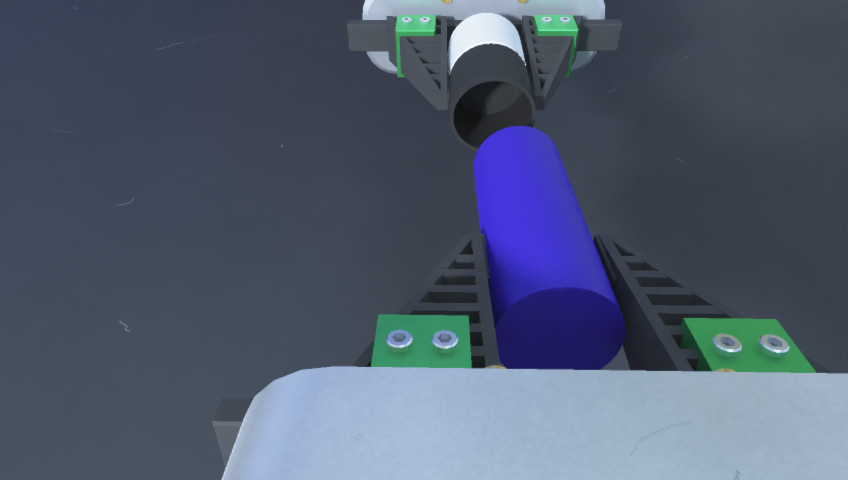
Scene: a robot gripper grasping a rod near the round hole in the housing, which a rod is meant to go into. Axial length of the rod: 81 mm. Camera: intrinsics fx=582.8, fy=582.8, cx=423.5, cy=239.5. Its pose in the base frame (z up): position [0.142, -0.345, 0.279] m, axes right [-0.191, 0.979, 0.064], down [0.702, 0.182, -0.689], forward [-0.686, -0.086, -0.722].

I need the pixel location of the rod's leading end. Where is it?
(516, 165)
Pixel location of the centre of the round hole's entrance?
(492, 117)
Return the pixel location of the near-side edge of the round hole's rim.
(487, 81)
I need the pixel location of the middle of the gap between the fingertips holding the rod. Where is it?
(538, 244)
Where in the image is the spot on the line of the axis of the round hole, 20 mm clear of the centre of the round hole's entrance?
(496, 147)
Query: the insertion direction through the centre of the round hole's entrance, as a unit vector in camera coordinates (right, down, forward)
[0.03, -0.67, 0.74]
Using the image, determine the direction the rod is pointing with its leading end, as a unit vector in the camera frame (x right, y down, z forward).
[0.02, -0.56, 0.83]
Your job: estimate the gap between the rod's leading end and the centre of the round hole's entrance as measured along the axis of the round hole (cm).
3.08
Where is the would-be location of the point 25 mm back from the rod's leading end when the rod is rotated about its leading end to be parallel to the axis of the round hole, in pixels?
(523, 214)
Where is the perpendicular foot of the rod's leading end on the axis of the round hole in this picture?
(498, 165)
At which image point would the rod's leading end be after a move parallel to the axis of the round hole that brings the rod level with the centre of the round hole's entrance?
(508, 117)
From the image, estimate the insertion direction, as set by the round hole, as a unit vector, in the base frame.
[-0.98, -0.16, -0.07]
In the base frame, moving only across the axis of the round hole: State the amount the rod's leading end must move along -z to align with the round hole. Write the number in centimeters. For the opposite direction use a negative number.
+0.04
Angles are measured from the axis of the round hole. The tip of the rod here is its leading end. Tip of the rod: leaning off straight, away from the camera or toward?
Away
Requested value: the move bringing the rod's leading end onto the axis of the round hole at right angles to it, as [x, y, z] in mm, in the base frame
[1.0, -5.8, -0.4]
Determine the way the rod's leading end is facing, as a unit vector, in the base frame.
[-0.97, -0.15, -0.21]
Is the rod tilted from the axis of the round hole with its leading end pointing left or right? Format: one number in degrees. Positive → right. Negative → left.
-2
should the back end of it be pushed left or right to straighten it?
left
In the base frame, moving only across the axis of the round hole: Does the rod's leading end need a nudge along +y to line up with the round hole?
No
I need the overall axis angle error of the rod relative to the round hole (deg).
8
